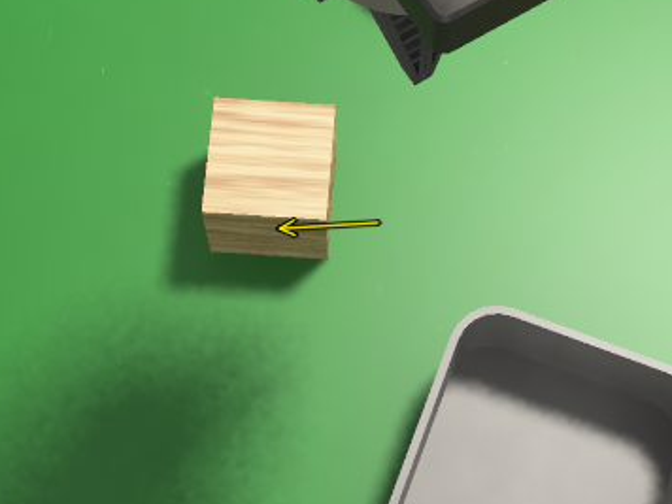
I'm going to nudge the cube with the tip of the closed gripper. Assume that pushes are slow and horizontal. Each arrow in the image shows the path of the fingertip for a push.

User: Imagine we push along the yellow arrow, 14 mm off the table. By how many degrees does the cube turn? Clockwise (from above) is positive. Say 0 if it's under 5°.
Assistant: 42

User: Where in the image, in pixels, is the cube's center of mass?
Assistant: (272, 179)

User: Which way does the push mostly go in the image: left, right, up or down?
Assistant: left

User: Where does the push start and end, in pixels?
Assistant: From (378, 222) to (279, 228)
